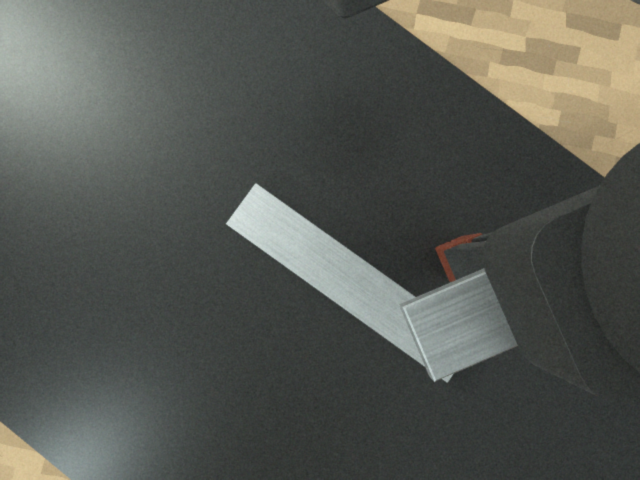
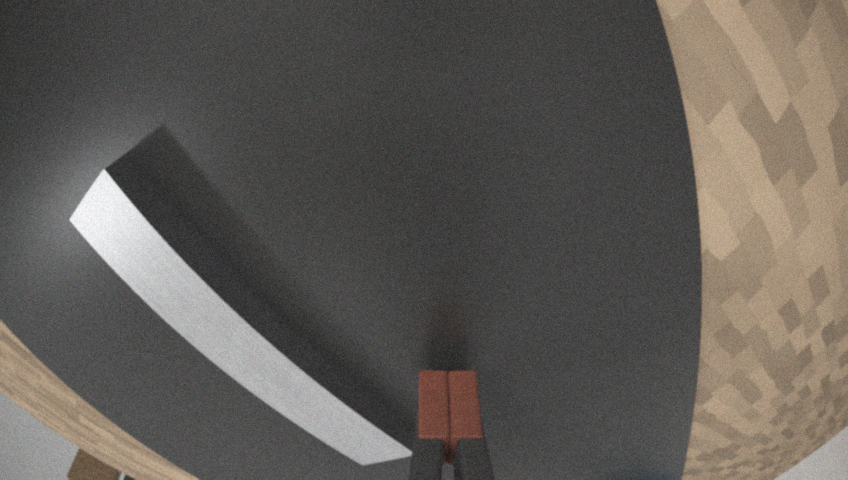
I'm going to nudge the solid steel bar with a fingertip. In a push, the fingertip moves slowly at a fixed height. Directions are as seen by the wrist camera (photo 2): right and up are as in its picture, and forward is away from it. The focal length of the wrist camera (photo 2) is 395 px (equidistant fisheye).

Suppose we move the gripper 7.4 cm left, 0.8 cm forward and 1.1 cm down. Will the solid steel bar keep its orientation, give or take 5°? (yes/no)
no

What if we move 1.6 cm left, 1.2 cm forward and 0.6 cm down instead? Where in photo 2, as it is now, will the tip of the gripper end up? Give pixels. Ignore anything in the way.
[405, 391]
